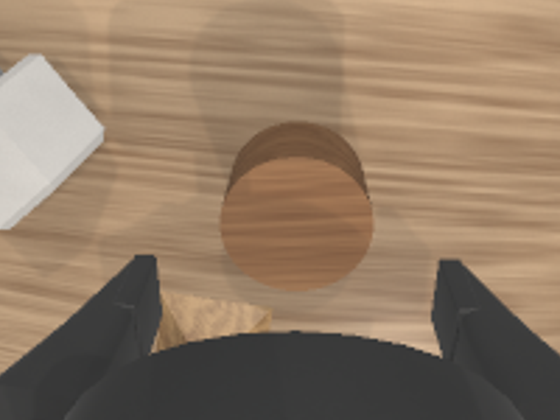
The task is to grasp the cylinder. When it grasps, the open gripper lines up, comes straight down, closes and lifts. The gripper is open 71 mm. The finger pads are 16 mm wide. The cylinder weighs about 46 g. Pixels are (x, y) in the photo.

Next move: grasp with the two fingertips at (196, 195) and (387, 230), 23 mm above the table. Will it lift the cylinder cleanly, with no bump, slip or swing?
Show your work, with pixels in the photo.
Way in: clear.
The fingers overlap it by 12 mm from their tips.
Width at the pads: 52 mm
Once gripped, the pads press on it head-on.
Weight: about 46 g
Center of mass: (297, 205), 1 mm horizontally from the middle of where it's gripped
The pads can hold that.
Answer: Yes
